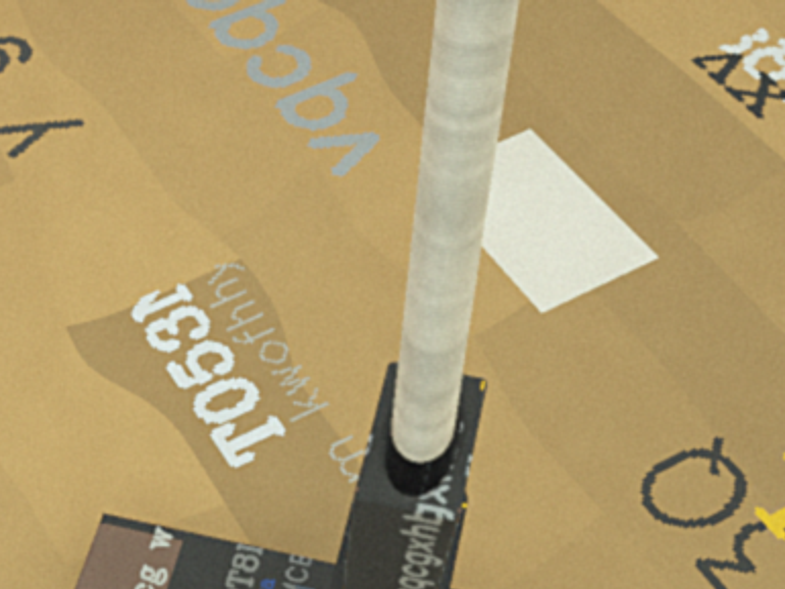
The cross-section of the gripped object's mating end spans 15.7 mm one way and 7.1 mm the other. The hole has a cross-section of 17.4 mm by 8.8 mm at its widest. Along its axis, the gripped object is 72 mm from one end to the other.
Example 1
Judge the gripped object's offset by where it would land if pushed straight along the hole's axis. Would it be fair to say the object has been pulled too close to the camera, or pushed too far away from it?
pulled

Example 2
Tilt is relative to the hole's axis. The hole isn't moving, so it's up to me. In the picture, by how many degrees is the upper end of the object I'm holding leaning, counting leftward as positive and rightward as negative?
4°

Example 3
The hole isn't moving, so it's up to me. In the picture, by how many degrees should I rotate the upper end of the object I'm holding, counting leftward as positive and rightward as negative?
-4°

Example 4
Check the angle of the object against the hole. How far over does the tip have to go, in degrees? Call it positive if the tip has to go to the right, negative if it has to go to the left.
-4°

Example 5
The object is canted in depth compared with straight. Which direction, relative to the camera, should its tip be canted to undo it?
Away from the camera

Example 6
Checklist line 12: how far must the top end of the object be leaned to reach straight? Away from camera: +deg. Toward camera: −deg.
-21°

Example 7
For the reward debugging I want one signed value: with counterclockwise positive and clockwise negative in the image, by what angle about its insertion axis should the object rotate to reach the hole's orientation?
-4°

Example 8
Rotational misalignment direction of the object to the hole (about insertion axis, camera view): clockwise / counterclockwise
counterclockwise

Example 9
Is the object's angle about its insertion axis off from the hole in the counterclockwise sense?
Yes.
